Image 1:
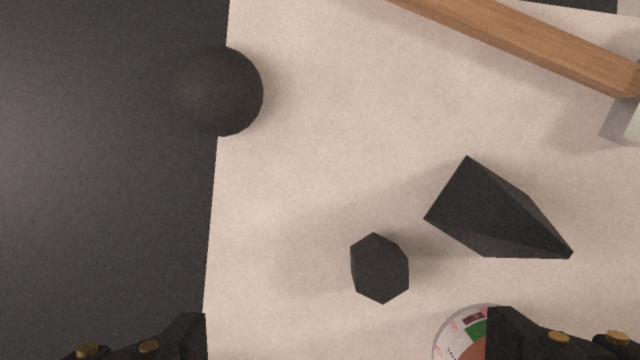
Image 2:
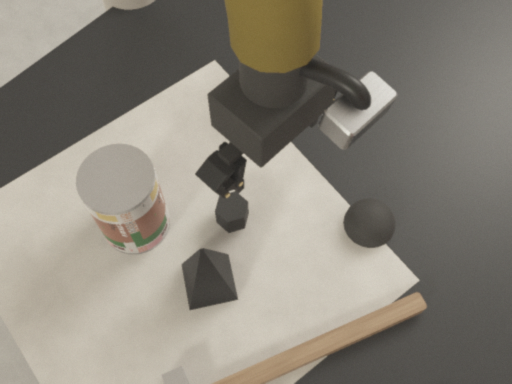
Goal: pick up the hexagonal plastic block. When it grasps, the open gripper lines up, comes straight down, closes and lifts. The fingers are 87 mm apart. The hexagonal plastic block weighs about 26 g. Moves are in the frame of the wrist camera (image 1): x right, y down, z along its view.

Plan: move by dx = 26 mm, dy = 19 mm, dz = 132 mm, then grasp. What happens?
It's held firmly, and lifts cleanly.
